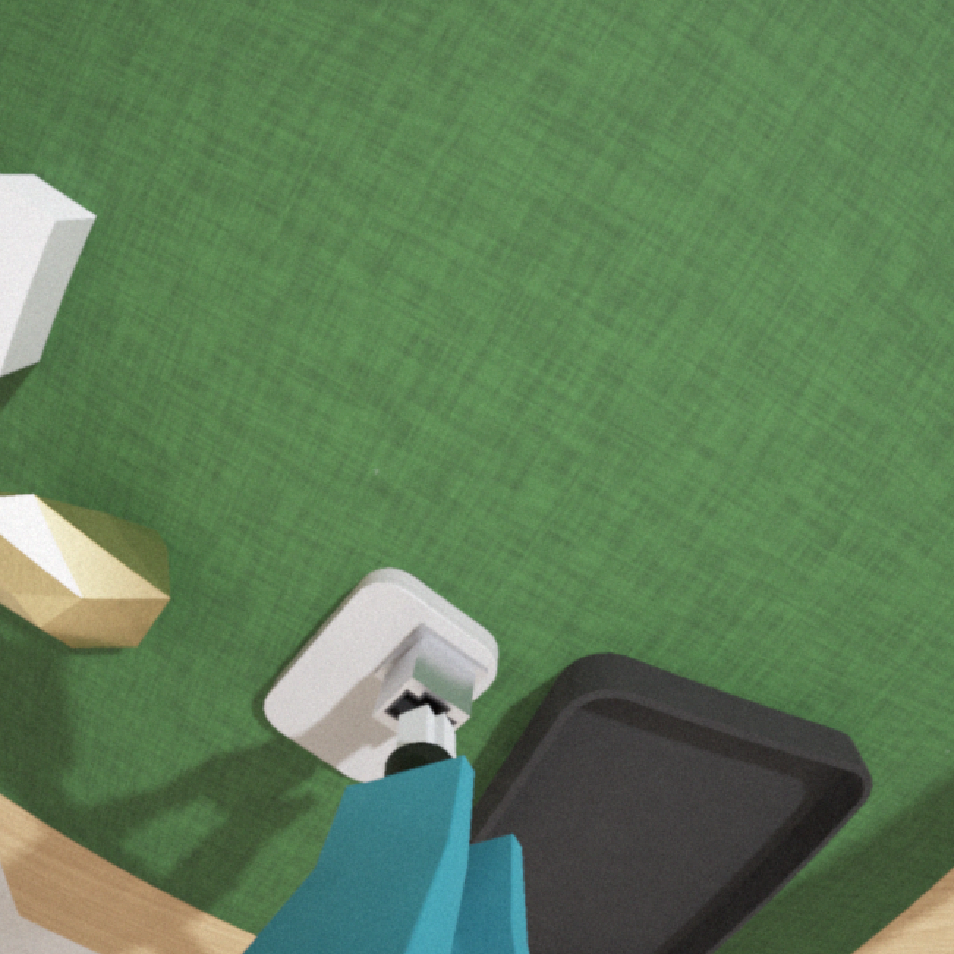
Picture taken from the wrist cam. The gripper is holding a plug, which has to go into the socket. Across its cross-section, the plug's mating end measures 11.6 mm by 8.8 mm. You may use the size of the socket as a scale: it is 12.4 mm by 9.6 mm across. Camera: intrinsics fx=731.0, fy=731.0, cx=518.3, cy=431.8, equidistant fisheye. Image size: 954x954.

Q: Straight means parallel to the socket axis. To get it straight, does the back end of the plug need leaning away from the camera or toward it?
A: Away from the camera

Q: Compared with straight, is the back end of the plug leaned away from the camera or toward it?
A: Toward the camera

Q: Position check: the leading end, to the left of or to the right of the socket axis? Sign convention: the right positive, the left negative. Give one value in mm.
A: 1.7

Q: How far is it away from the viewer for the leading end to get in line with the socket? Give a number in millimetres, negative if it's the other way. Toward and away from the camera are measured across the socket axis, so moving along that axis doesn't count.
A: 3.0

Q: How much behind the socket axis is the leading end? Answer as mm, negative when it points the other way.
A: -3.0

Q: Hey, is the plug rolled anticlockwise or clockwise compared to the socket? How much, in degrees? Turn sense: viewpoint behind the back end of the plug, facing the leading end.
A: 27.3° clockwise

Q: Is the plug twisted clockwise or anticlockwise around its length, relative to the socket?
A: clockwise

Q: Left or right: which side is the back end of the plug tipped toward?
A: Right

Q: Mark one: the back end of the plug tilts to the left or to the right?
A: right

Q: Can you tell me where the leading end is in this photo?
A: (425, 729)

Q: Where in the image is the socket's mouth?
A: (420, 717)

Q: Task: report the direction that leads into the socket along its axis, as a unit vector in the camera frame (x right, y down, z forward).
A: [0.02, -0.29, 0.96]

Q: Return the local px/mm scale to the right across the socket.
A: 4.6

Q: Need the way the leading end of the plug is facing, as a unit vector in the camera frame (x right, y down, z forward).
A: [-0.10, -0.21, 0.97]

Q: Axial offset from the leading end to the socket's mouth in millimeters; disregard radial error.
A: 7.2 mm

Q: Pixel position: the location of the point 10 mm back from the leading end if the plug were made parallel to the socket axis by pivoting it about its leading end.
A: (419, 761)

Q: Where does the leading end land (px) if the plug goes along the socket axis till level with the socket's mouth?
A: (430, 708)
